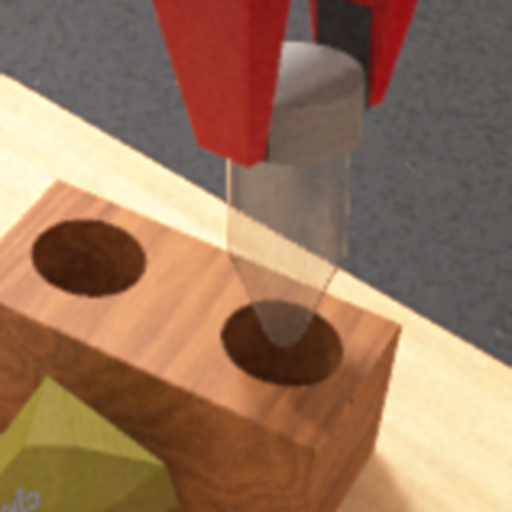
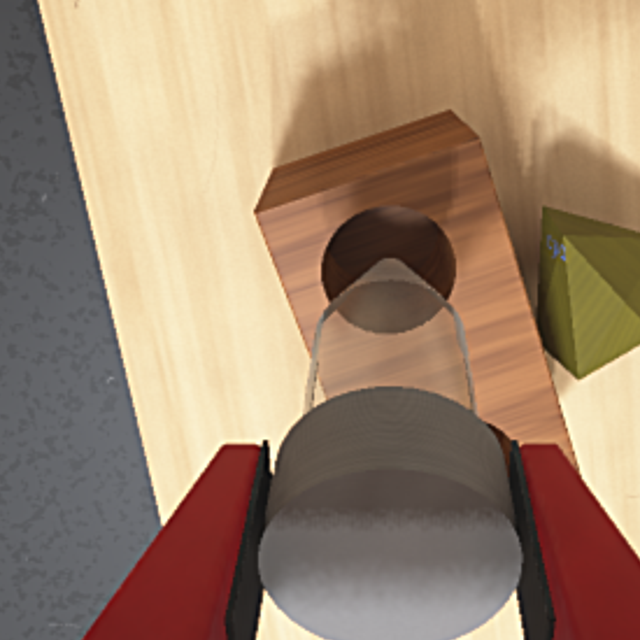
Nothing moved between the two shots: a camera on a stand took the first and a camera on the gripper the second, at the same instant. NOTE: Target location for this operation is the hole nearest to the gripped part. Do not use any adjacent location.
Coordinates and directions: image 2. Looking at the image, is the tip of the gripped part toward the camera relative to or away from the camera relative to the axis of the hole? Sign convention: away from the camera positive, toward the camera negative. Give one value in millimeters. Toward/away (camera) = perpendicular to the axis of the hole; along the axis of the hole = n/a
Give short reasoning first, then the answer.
Image 2: tip at (390, 272), hole at (389, 271)
Image 1: tip at (283, 338), hole at (281, 342)
Let g be the gap along the axis, d the offset away from image 2's camera, and s the offset to the right in image 2
s ≈ 0.2 mm
In image 2 it looks 0.2 mm out along the axis: 0.35 g + 0.94 d = 0.2
In image 1 it looks 1.0 mm out along the axis: 0.73 g + 0.3 d - 0.62 s = 1.0
Solving: g = 1.7 mm, d = -0.4 mm
So: -0.4
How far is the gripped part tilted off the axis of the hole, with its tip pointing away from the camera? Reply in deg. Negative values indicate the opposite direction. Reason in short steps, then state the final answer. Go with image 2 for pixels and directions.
Tip at (390, 272)
50 mm back along its center line: (390, 451)
If it were straight, that would be at (411, 392)
The difference has a component of 58.2 px away from the camera
At about 6.17 px/mm, that's 58.2 / 6.17 = 9.4 mm
Its tail end leans asin(9.4 / 50) = 11° that way, so its tip points toward the camera
So: -11
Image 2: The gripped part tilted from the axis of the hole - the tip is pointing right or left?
Right
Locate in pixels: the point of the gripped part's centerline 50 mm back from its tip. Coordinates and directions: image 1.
(287, 149)
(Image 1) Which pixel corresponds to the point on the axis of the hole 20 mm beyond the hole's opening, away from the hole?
(293, 279)
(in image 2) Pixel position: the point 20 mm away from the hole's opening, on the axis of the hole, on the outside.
(395, 308)
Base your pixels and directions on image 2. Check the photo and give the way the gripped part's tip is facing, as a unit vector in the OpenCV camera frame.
[0.00, -0.42, 0.91]
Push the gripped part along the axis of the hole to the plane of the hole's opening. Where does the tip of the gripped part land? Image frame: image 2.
(389, 269)
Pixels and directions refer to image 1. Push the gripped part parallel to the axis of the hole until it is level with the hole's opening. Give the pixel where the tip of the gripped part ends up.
(282, 343)
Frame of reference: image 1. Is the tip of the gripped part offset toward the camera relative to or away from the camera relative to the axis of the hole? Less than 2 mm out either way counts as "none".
none
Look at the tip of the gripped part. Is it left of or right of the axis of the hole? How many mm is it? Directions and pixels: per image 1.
Right, 0.3 mm
